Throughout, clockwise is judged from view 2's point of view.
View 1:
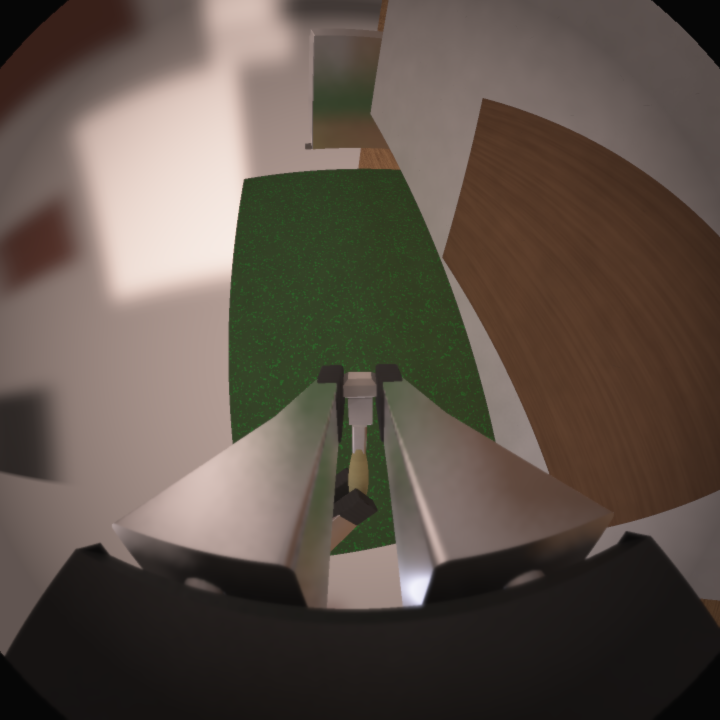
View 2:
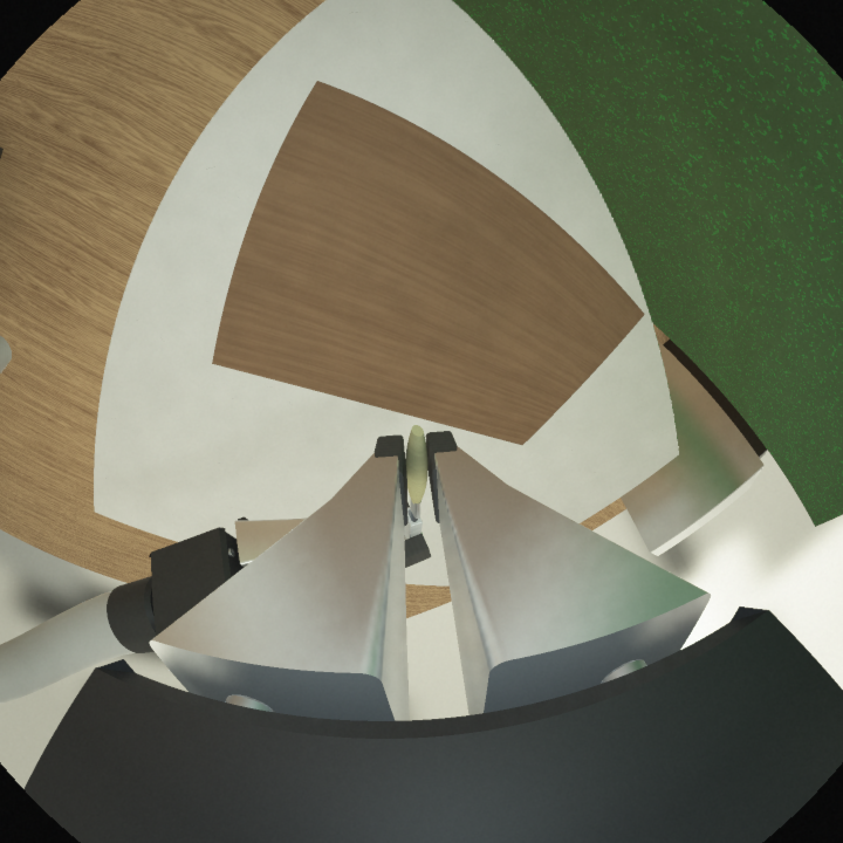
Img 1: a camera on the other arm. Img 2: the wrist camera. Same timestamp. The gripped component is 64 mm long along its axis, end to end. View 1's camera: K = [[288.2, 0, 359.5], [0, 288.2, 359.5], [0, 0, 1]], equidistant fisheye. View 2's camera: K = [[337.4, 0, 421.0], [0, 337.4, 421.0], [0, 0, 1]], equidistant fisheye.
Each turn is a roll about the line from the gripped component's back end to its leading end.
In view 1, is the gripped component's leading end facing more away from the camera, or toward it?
toward
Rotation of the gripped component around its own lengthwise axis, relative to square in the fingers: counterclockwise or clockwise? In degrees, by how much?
counterclockwise, 23°
